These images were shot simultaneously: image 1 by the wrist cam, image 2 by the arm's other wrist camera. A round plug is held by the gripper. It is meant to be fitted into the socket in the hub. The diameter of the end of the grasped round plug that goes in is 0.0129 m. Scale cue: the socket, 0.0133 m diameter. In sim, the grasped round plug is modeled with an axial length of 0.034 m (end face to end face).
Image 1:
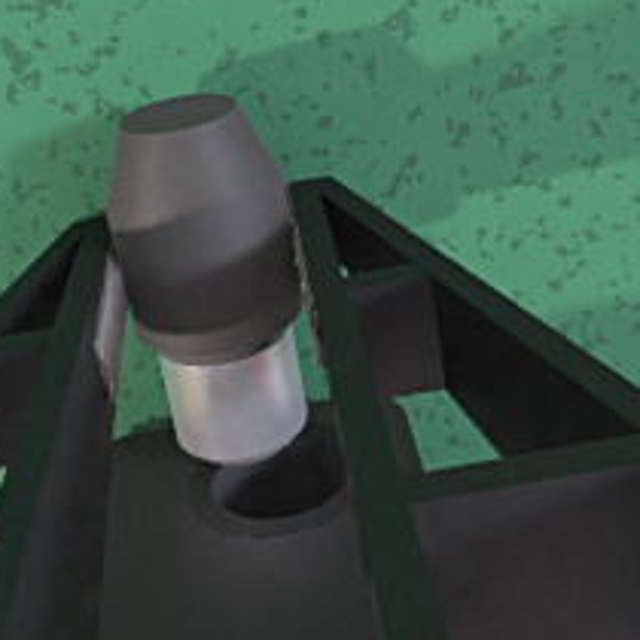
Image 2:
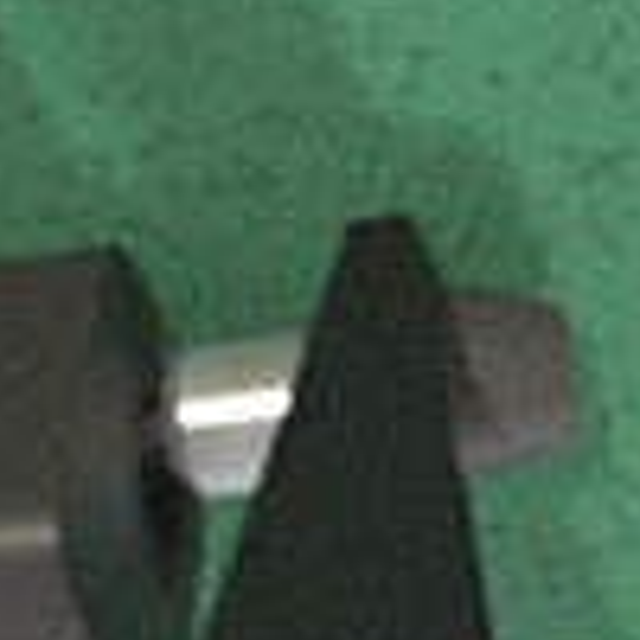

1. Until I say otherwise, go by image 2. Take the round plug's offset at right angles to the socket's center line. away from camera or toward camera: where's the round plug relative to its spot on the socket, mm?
away from camera, 1.9 mm
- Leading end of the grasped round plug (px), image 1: (245,438)
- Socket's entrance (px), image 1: (280,476)
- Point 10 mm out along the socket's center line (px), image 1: (262,386)
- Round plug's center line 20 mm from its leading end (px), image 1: (207,256)
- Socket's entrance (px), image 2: (161,491)
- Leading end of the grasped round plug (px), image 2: (177,424)
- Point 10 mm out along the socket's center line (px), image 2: (277,477)
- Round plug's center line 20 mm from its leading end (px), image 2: (408,393)
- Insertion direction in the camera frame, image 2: [-0.97, 0.17, 0.19]
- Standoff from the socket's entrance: 1.6 mm
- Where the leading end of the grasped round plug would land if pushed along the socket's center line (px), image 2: (159,427)
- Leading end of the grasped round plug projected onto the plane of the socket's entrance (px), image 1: (248,452)
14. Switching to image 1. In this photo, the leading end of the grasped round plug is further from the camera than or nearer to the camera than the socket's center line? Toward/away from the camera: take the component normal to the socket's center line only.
Further
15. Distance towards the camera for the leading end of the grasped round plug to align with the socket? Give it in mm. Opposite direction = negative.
5.2
